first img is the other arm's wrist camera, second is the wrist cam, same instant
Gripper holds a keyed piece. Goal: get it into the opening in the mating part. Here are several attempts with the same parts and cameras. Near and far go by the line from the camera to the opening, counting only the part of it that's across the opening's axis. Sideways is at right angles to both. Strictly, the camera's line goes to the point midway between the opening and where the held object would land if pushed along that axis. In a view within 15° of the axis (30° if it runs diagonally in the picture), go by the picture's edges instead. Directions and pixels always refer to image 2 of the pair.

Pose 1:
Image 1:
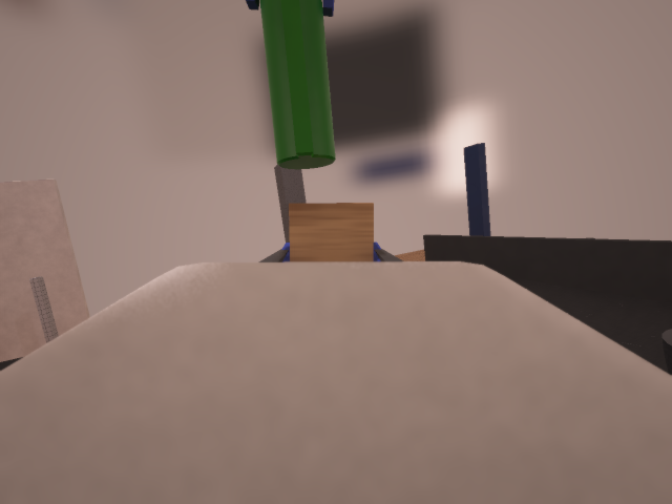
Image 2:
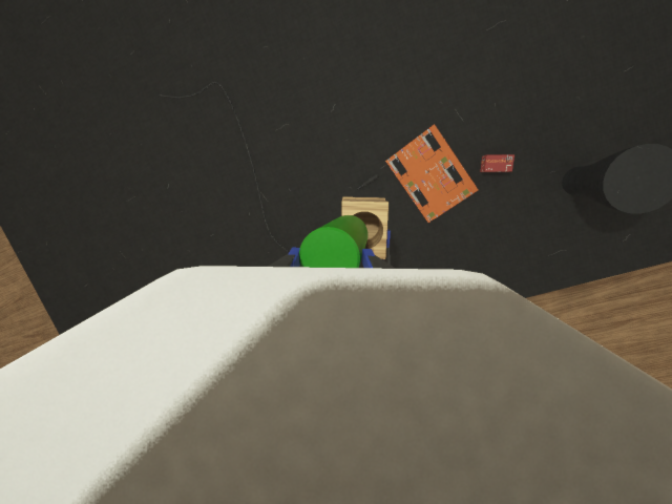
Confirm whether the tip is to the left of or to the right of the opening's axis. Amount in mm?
left, 13.4 mm
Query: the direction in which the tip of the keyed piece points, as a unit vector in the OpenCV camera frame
[0.15, -0.19, 0.97]

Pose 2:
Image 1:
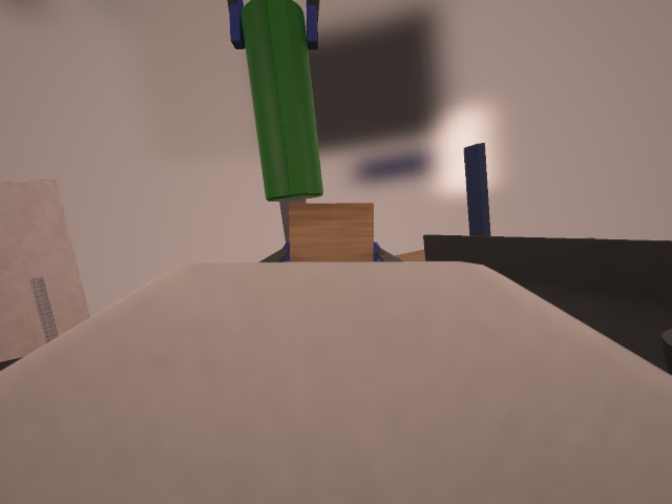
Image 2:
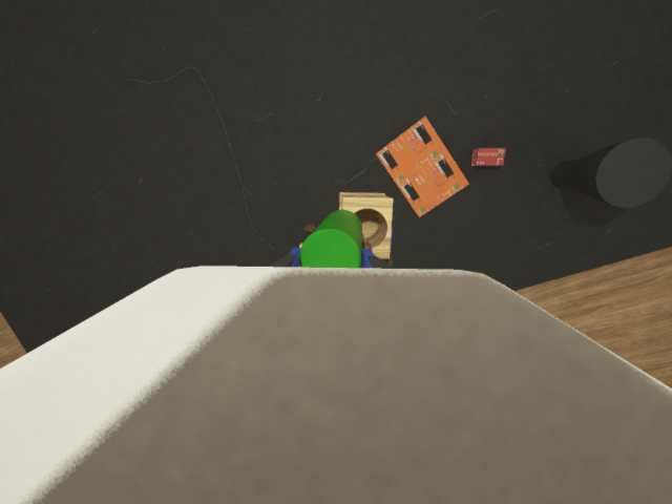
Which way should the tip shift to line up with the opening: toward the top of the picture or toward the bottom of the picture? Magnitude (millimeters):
down, 0.4 mm
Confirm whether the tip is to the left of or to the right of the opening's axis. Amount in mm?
left, 20.1 mm
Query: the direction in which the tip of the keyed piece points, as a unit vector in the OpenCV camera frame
[0.09, -0.24, 0.97]

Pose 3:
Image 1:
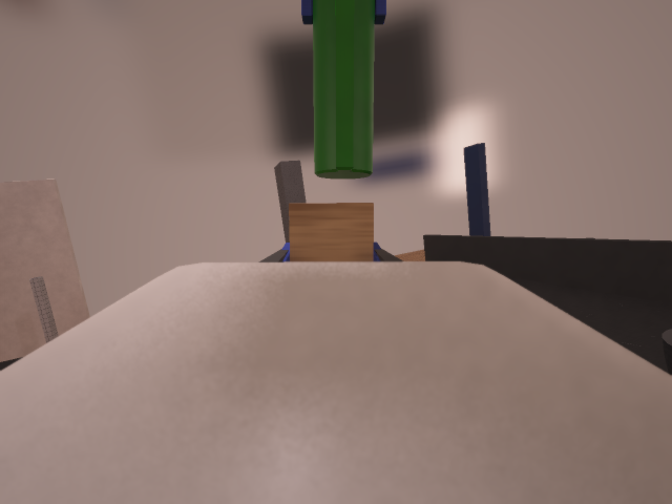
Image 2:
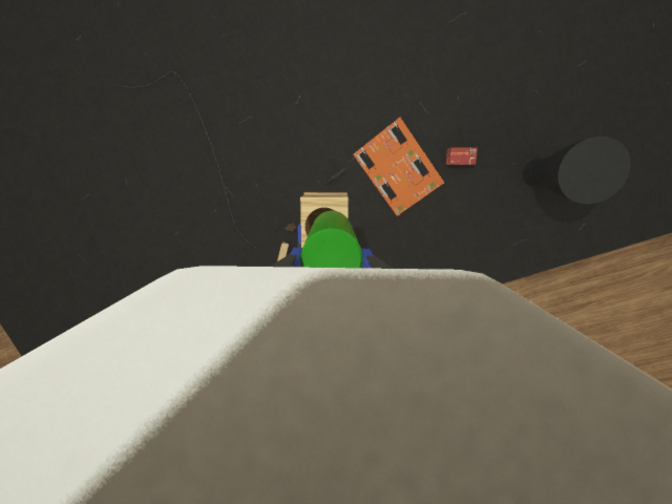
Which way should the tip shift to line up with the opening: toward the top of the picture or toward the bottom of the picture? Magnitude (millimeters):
up, 0.1 mm
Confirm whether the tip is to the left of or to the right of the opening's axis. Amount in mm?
right, 6.6 mm
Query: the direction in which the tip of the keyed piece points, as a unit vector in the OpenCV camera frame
[-0.01, -0.23, 0.97]

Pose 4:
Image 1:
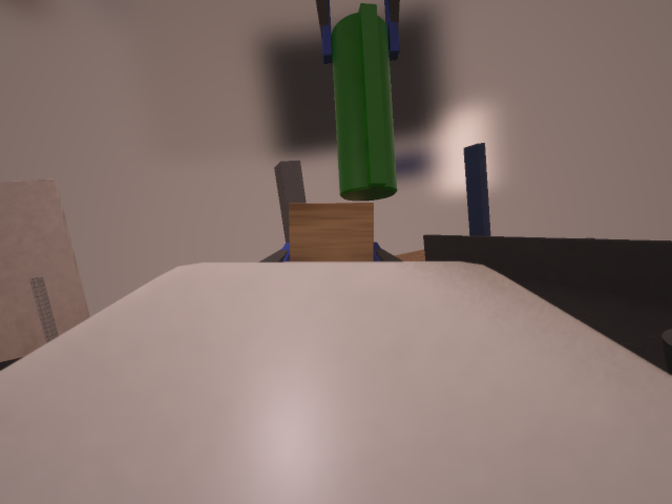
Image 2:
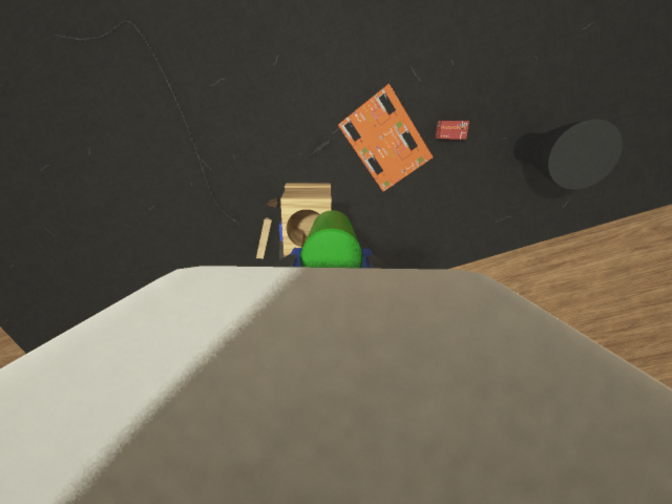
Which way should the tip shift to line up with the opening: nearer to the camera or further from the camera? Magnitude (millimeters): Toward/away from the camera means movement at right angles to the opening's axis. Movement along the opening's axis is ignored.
further, 1.0 mm
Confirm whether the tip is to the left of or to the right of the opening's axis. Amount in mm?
right, 20.7 mm
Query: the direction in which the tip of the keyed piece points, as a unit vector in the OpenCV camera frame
[-0.01, -0.24, 0.97]

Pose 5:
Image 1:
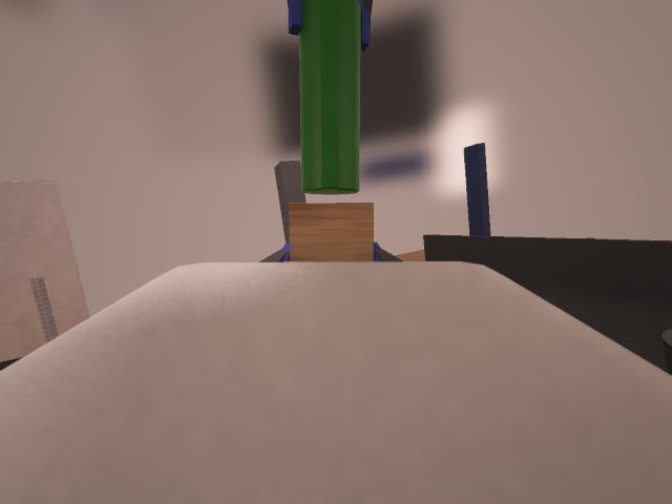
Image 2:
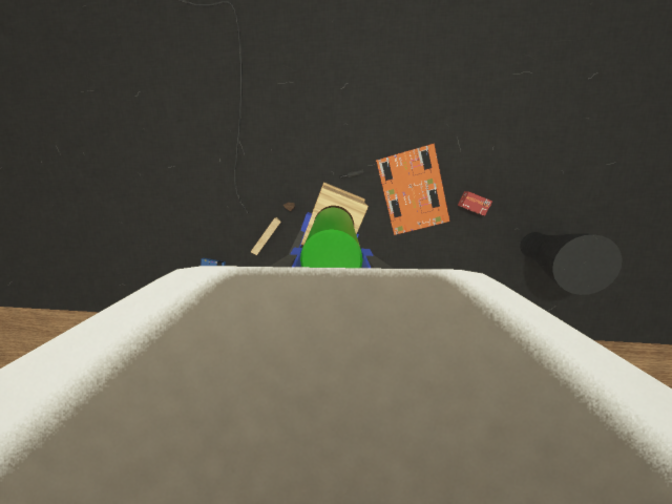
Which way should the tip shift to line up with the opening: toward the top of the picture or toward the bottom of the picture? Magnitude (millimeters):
down, 0.2 mm
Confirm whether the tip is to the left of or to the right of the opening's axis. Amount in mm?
left, 0.4 mm
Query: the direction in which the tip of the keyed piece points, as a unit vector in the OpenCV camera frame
[0.00, -0.27, 0.96]

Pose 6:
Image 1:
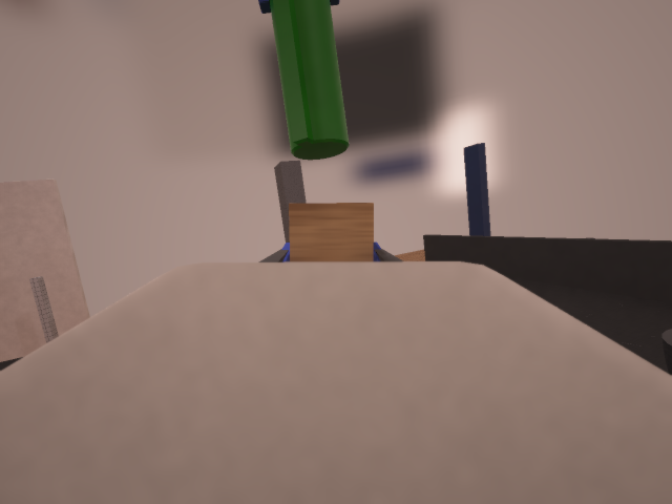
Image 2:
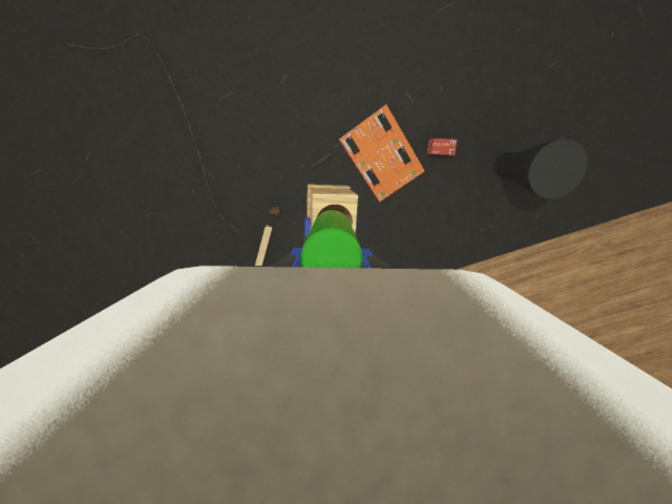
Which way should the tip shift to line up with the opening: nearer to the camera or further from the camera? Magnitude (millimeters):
further, 3.6 mm
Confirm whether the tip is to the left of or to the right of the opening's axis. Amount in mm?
left, 4.7 mm
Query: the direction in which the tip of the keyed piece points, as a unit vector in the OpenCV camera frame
[-0.01, -0.24, 0.97]
